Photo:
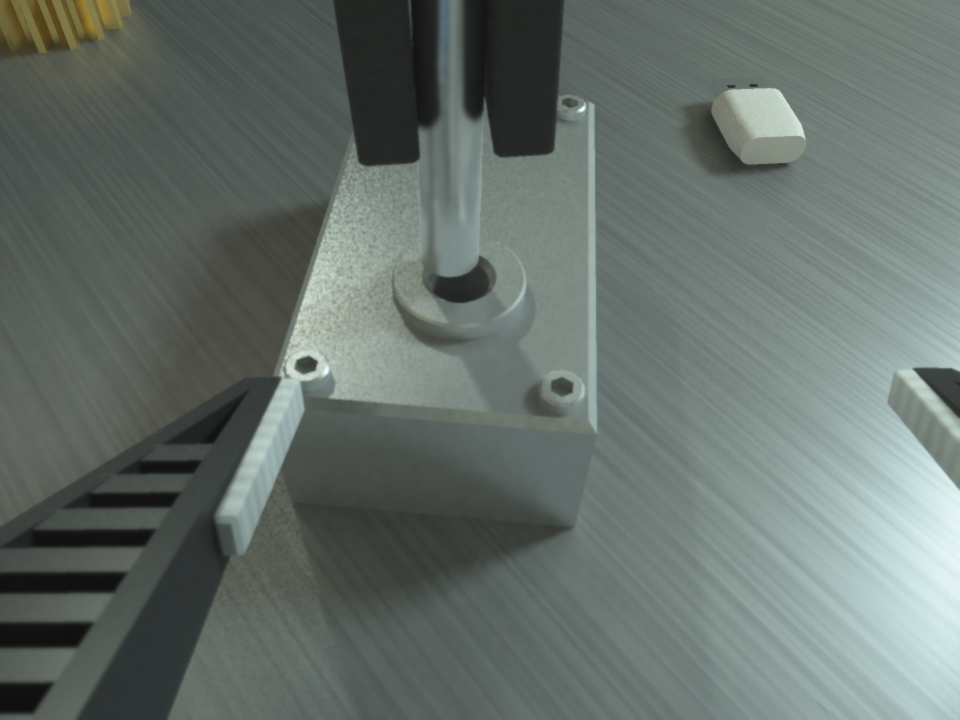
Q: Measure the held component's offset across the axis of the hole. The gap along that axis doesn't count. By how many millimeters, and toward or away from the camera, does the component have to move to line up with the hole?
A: 1.3 mm toward the camera.
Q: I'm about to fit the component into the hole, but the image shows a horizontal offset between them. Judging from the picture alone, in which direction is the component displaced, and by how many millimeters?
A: Left, 1.5 mm.
